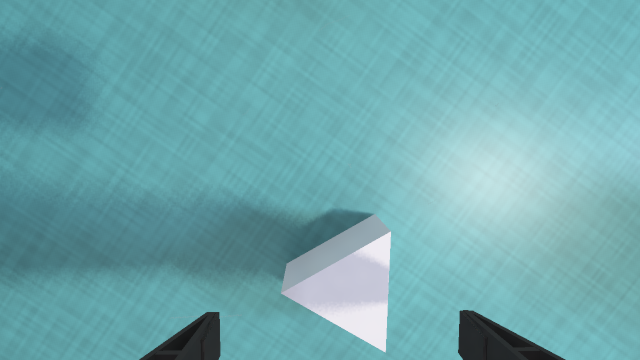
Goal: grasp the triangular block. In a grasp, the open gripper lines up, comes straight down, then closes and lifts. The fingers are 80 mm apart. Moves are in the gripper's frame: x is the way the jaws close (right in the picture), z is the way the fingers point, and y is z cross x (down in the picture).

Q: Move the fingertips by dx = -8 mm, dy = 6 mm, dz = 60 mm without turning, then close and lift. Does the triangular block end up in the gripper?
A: Yes
